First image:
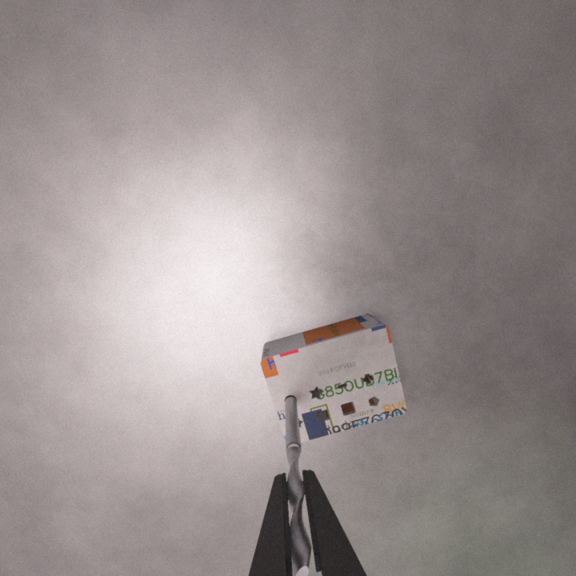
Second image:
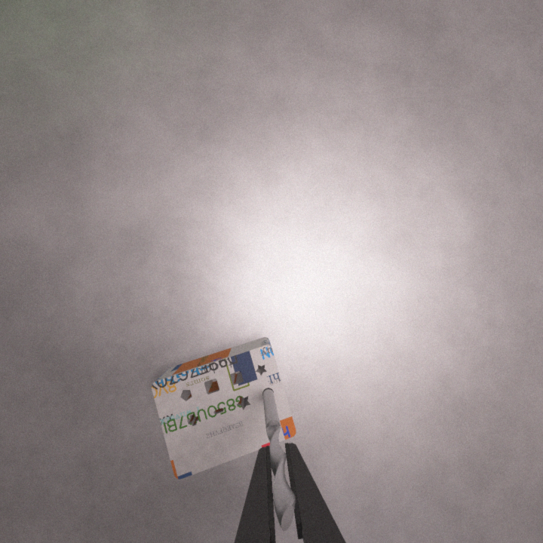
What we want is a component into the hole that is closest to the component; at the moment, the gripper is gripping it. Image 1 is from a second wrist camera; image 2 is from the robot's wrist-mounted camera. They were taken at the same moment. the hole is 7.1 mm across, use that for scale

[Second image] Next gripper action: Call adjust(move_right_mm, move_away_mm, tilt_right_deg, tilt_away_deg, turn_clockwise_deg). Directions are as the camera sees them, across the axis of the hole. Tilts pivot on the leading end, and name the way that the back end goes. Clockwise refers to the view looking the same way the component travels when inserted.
adjust(0.0, 0.0, 0, 0, 0)
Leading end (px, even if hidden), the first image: [290, 401]
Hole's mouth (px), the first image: [290, 400]
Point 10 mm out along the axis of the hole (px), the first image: [291, 412]
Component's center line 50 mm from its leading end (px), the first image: [296, 486]
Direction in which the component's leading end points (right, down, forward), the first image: [-0.03, -0.15, 0.99]
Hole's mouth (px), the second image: [268, 393]
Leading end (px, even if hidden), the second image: [268, 394]
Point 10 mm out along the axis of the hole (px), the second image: [269, 401]
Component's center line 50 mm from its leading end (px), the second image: [277, 454]
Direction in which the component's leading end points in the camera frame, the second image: [-0.09, 0.08, 0.99]
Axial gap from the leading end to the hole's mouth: 1.1 mm
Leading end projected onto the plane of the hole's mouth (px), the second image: [268, 393]
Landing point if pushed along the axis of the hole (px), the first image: [290, 400]
